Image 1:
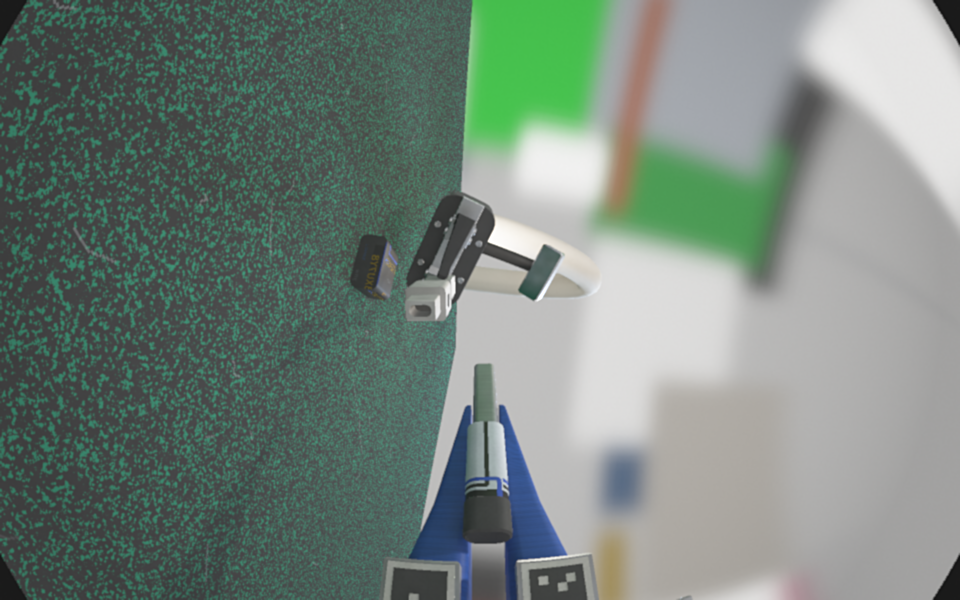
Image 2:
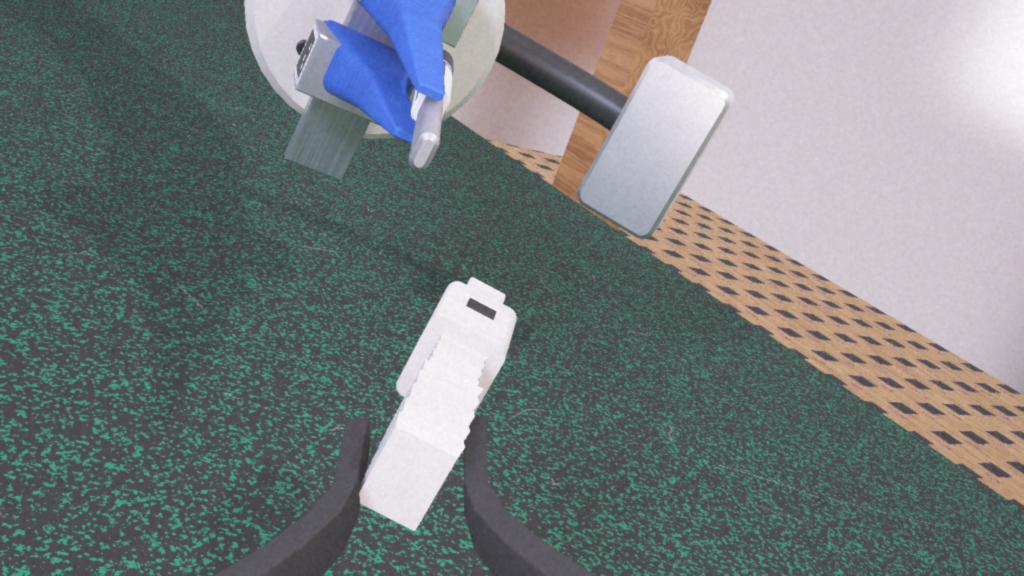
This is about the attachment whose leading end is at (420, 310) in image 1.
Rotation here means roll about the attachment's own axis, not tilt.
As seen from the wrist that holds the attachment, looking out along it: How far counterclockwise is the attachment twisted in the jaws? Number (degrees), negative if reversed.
-27
